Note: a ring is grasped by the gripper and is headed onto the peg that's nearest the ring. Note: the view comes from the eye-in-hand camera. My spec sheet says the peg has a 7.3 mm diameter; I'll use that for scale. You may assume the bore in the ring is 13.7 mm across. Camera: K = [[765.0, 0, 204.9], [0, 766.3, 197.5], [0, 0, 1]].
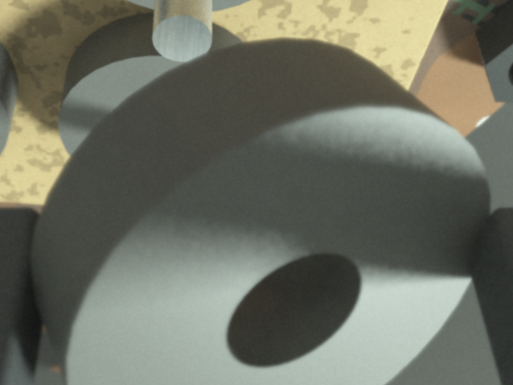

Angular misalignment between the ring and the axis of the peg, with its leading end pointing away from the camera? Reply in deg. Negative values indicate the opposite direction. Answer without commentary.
13
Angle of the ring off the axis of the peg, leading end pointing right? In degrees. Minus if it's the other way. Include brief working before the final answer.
Leading end at [236, 228]
10 mm back along its center line: [283, 295]
If it were straight, that would be at [238, 316]
The difference has a component of 43.7 px right
At about 10.87 px/mm, that's 43.7 / 10.87 = 4.0 mm
Its rear end leans asin(4.0 / 10) = 24° that way, so its leading end points left
Answer: -24
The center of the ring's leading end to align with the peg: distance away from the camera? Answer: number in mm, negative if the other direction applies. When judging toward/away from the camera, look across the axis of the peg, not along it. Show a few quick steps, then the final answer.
Leading end at [236, 228], peg at [182, 39]
Gap along the axis ≈ 28.2 mm
Pushed straight on, it lands at [231, 41]
Its miss has a component of 1.8 px away from the camera
Scale that way ≈ 6.3 px/mm
Offset = 1.8 / 6.3 = 0.3 mm
Answer: -0.3
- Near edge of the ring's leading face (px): [221, 46]
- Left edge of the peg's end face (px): [152, 39]
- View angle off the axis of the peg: 41°
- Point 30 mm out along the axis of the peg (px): [175, 241]
